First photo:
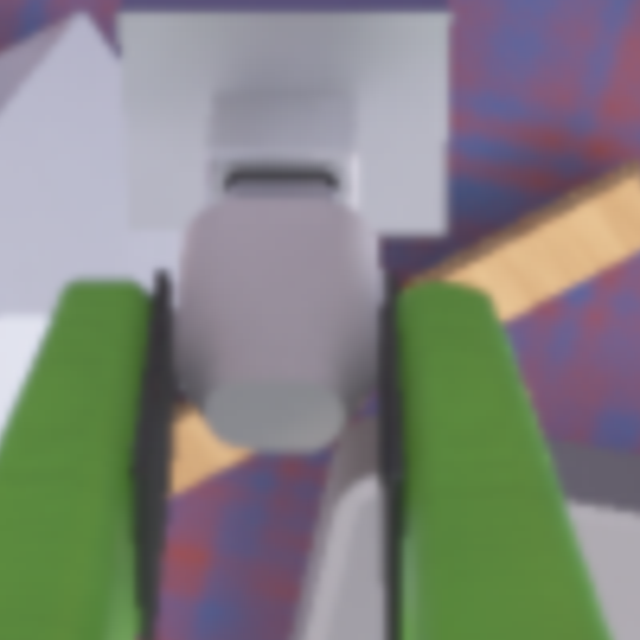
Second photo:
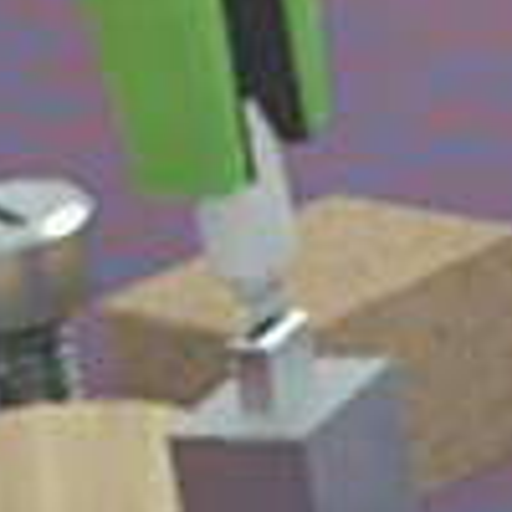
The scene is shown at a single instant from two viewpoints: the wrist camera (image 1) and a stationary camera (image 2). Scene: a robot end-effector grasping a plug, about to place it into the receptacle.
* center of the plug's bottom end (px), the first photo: (281, 195)
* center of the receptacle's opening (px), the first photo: (281, 185)
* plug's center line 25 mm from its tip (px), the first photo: (274, 394)
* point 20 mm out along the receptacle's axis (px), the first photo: (275, 337)
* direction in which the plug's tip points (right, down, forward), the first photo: [0.11, -0.43, 0.90]
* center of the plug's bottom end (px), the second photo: (264, 316)
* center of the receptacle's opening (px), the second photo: (265, 326)
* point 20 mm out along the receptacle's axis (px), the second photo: (237, 177)
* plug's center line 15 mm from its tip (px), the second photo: (242, 203)
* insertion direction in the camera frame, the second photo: [0.16, 0.94, 0.30]
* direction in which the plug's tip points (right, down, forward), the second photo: [0.16, 0.94, 0.29]
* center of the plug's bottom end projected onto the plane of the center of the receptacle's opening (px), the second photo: (266, 326)
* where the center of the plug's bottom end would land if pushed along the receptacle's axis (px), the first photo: (281, 186)
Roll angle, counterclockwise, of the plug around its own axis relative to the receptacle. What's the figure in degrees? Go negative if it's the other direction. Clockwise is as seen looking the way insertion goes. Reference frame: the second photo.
0
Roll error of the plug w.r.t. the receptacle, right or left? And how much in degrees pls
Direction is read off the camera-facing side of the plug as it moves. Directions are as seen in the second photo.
0°
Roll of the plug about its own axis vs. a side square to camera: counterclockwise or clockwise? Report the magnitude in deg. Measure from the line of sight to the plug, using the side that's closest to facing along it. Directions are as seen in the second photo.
Unclear from this view: somewhere between 56° clockwise and 20° clockwise. A closer look or another angle would help.
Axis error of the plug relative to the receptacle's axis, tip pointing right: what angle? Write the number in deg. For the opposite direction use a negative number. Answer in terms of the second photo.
0
